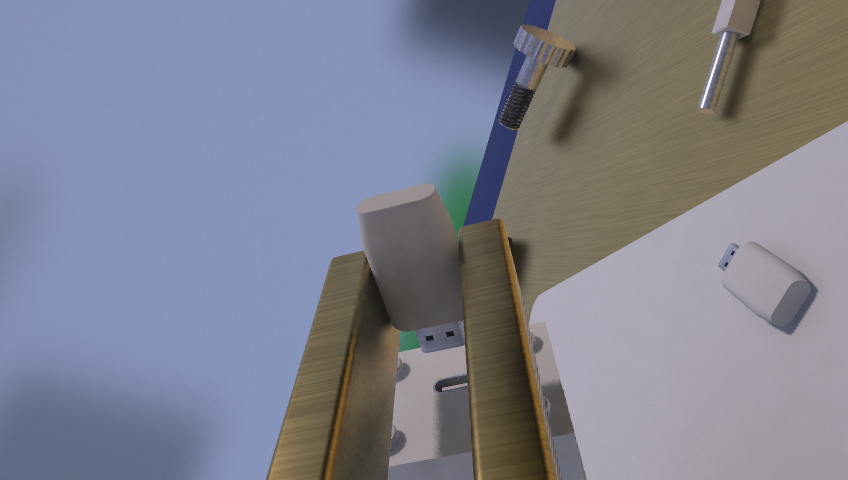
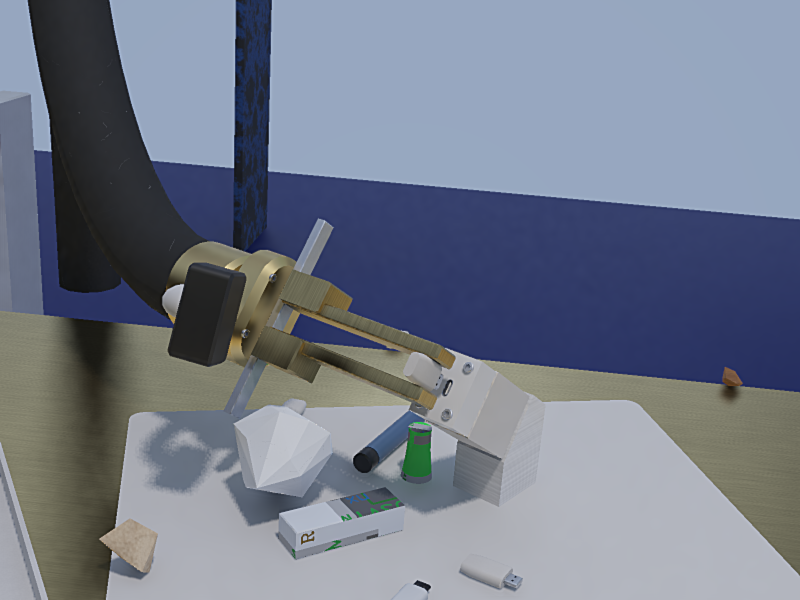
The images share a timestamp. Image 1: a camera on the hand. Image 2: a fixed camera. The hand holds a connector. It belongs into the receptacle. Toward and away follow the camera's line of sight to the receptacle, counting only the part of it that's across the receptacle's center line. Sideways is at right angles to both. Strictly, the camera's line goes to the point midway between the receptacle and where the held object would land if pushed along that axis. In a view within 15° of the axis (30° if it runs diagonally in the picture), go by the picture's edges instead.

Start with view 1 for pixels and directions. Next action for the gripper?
It's lined up and straight, so guide it straight in.
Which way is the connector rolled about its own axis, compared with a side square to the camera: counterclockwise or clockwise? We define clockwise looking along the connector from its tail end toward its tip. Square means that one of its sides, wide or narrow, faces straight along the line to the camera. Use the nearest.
Clockwise
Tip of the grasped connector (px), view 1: (444, 346)
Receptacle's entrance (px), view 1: (458, 382)
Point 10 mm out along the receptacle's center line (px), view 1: (444, 341)
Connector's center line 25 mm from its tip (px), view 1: (404, 225)
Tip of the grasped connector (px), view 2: (439, 382)
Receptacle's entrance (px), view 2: (447, 387)
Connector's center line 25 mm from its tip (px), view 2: (416, 367)
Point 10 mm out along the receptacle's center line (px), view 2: (438, 382)
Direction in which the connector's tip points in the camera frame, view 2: [0.48, 0.36, 0.80]
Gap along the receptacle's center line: 9.2 mm
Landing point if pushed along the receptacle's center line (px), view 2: (447, 387)
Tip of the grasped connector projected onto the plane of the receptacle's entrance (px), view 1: (457, 383)
